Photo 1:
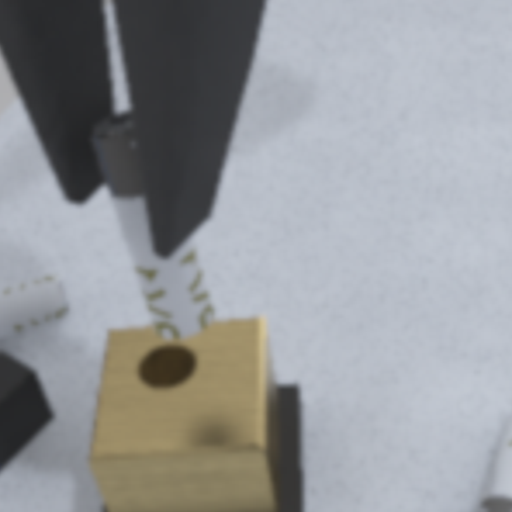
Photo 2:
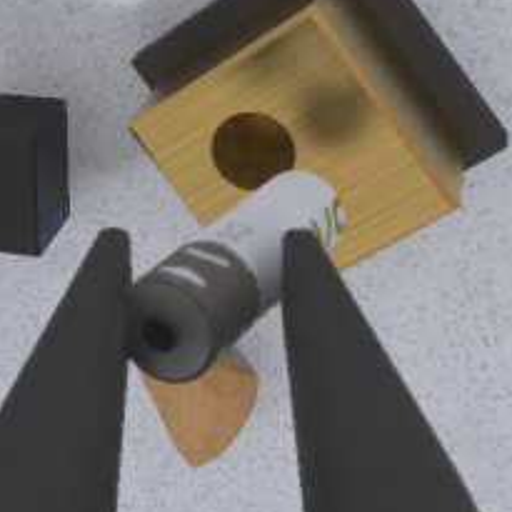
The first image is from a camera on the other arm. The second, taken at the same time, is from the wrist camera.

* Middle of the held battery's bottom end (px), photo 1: (185, 321)
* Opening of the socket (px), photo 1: (167, 366)
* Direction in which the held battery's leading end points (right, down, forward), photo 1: [0.16, 0.75, 0.64]
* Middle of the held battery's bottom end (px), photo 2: (301, 213)
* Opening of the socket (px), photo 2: (253, 152)
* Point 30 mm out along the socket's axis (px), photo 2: (220, 223)
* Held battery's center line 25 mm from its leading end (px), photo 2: (241, 265)
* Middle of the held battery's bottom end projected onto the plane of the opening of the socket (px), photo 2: (318, 161)
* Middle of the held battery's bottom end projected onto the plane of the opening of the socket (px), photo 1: (200, 386)
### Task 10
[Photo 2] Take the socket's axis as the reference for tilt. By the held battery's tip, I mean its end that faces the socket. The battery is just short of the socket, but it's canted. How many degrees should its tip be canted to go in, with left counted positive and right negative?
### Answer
+13.6°
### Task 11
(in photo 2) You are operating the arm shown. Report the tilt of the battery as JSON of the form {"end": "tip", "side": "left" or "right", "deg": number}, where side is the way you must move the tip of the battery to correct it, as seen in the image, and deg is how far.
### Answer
{"end": "tip", "side": "left", "deg": 13.6}
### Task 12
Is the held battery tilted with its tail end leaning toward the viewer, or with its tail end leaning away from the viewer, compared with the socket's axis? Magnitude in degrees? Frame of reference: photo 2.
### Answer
1.1 degrees toward
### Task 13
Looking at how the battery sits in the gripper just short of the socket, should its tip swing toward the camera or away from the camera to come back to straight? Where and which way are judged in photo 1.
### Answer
Its tip should swing 13.1° away from the camera.
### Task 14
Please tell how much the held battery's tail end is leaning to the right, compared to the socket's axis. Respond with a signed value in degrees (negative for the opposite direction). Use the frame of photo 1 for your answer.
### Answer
-3.7
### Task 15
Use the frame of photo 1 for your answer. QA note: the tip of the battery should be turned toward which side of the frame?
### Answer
Left
